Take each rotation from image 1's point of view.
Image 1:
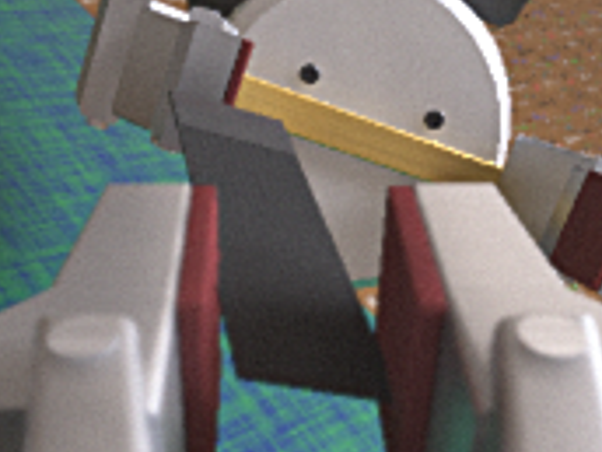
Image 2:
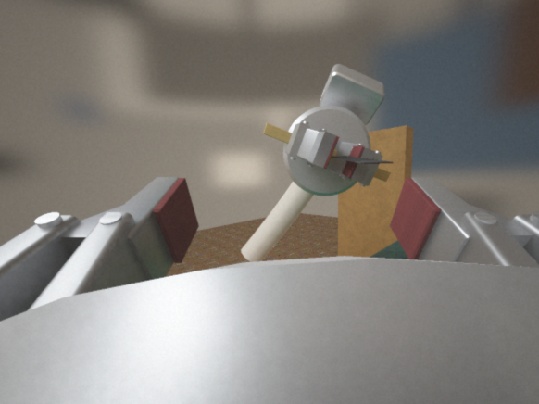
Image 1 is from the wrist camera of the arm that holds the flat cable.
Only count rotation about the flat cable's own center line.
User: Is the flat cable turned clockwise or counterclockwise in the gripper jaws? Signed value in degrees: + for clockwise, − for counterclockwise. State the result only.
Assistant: +21

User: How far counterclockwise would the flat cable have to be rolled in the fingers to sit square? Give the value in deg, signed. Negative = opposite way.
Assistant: +21
